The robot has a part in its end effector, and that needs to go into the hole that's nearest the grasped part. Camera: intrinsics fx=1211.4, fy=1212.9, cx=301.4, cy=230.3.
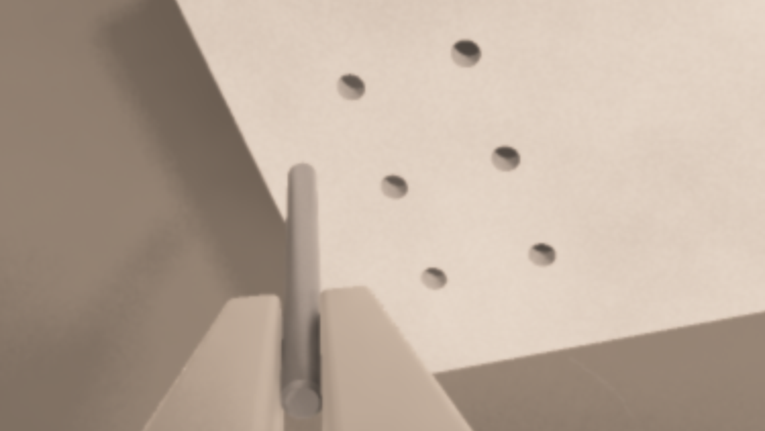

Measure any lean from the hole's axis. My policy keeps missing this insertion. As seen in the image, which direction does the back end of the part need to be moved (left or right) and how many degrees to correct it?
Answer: Left, 7 degrees
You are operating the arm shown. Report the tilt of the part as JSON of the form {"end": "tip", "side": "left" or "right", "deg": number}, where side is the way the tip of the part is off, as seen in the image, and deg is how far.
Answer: {"end": "tip", "side": "left", "deg": 7}
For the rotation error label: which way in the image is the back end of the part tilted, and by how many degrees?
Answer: Right, 7°
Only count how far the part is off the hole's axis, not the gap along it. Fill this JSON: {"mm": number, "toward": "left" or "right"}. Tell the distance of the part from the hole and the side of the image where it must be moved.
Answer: {"mm": 1.8, "toward": "right"}
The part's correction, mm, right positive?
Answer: 1.8 mm
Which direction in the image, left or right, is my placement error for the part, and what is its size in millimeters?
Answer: Left, 1.8 mm
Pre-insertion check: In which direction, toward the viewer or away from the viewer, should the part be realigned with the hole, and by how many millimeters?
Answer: Toward the viewer, 4.0 mm
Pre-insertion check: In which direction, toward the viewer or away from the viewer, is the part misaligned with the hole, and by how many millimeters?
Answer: Away from the viewer, 4.0 mm
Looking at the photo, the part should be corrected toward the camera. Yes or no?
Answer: Yes
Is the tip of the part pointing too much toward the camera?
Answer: No
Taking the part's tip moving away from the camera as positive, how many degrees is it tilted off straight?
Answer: 16°
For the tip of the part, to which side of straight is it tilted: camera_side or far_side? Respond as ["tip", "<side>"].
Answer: ["tip", "far_side"]
